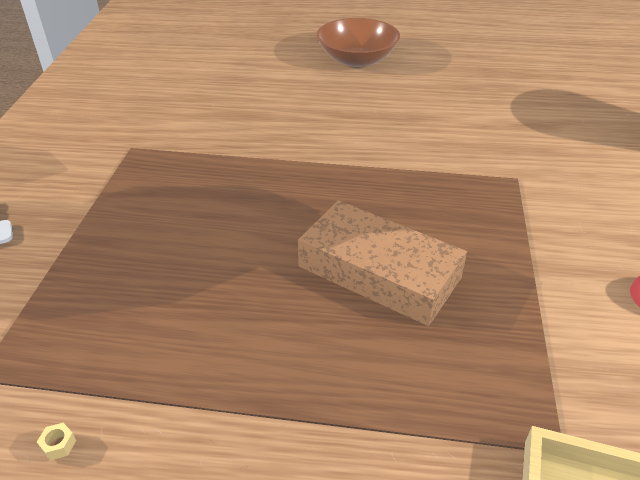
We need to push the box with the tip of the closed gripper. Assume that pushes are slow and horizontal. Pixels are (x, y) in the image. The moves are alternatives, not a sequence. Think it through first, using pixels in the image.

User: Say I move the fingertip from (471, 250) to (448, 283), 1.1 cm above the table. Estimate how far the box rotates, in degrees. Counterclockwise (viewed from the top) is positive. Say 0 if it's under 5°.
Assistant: Center of mass: (380, 259)
Looking along the push, its line passes 5.0 cm left of the center of mass.
Pushing on the left turns it clockwise.
Answer: -26

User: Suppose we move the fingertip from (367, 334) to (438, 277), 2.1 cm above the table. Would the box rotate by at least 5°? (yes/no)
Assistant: Center of mass: (380, 259)
Looking along the push, its line passes 4.4 cm right of the center of mass.
Pushing on the right turns it counterclockwise.
Answer: yes
